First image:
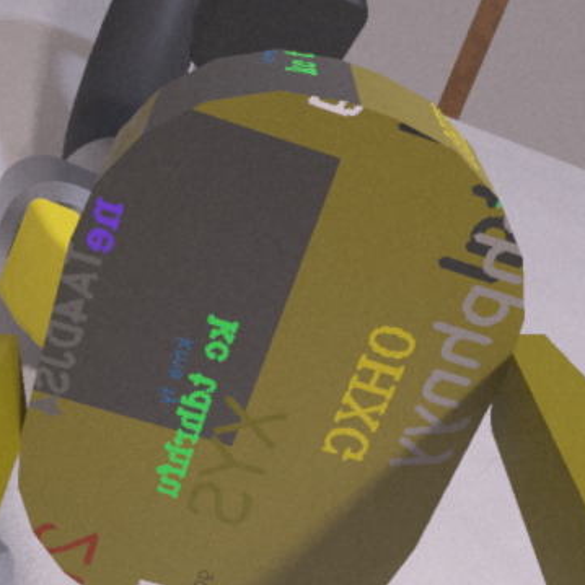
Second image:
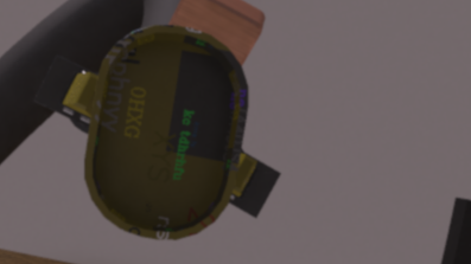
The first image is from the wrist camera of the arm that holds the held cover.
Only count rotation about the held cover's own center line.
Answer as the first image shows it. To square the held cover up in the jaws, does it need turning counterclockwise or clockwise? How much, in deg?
counterclockwise, 18 deg
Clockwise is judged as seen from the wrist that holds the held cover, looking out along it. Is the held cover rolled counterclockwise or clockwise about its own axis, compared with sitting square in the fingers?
clockwise
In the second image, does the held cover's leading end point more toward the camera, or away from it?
toward
